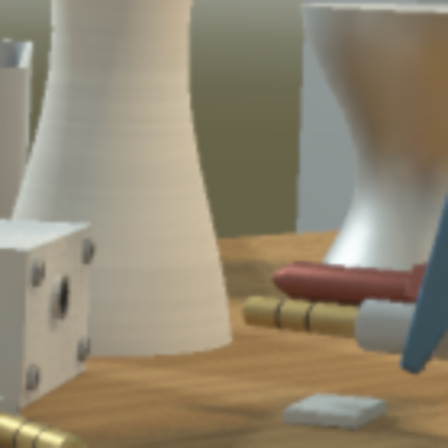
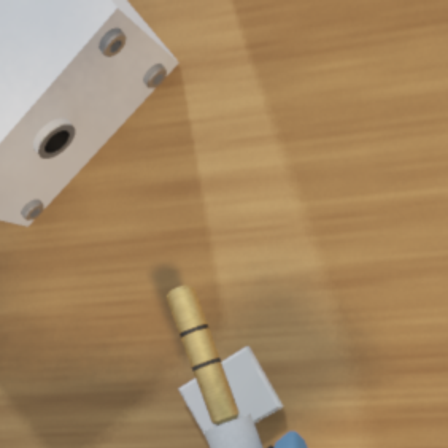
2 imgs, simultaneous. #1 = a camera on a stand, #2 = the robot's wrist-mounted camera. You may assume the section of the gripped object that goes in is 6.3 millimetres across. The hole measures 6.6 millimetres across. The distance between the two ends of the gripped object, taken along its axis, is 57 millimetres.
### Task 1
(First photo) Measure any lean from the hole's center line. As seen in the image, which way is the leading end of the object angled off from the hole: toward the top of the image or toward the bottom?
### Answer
top

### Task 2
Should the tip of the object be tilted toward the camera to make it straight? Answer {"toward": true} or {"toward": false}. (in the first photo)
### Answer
{"toward": true}
